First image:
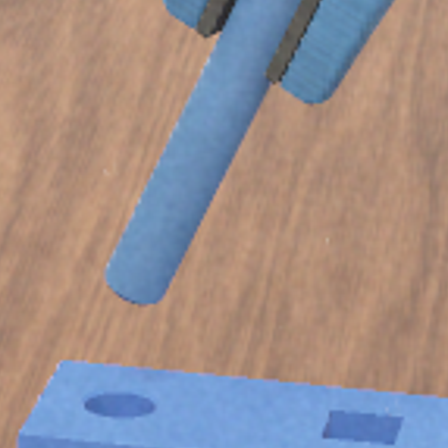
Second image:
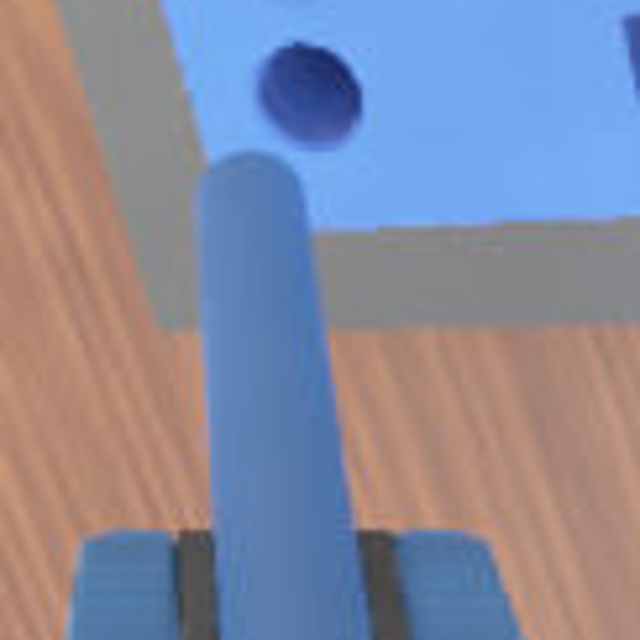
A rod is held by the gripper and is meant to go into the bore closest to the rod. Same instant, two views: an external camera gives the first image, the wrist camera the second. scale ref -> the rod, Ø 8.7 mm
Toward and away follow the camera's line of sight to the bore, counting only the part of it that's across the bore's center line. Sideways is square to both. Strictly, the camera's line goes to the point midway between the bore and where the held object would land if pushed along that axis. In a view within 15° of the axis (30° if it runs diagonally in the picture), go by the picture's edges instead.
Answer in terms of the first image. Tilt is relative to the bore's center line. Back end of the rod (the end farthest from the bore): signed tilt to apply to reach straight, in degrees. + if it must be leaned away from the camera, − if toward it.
11°
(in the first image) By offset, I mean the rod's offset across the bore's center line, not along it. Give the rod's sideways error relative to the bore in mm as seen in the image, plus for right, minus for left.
+1 mm
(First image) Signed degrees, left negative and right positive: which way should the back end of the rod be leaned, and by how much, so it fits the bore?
-21°
